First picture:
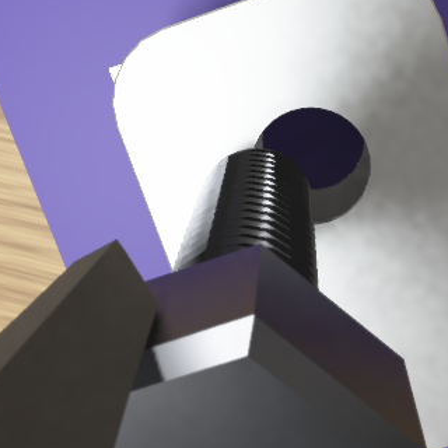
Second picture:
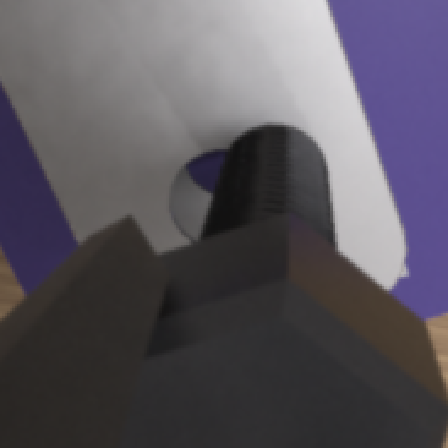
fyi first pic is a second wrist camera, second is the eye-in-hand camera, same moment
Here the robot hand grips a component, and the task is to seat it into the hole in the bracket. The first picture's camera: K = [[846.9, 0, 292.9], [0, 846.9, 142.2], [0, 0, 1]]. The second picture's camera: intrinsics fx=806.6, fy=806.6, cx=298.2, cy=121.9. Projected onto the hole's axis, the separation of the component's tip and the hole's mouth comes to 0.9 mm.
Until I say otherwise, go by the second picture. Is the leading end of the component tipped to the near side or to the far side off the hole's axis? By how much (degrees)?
4° to the far side
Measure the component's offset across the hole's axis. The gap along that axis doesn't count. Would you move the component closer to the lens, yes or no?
No
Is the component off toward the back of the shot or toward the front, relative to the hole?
Toward the front
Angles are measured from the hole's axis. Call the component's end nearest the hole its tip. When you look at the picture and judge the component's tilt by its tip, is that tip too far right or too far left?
The tip is too far right.
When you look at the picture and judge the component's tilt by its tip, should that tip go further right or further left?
The tip should go further left.
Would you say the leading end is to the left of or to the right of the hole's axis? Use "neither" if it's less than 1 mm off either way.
right
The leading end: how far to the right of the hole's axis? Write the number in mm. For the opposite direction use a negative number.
9.0
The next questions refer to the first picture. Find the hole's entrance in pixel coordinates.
(310, 166)
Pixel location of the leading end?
(256, 200)
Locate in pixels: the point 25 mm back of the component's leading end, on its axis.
(249, 252)
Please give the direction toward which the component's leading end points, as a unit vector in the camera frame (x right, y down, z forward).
[0.00, -0.24, 0.97]
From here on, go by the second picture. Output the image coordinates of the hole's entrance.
(225, 202)
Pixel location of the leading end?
(275, 173)
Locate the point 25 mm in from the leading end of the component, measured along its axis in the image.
(271, 222)
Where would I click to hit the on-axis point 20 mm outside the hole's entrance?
(219, 251)
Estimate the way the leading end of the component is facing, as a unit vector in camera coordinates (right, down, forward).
[0.00, -0.24, 0.97]
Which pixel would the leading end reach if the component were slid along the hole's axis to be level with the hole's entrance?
(275, 171)
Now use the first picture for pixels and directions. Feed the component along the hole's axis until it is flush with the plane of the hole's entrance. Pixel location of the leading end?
(257, 199)
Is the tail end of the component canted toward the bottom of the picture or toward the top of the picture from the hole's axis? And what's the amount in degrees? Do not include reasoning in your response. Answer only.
4° down
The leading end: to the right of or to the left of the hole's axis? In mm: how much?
9.4 mm left
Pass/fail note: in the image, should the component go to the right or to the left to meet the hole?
To the right
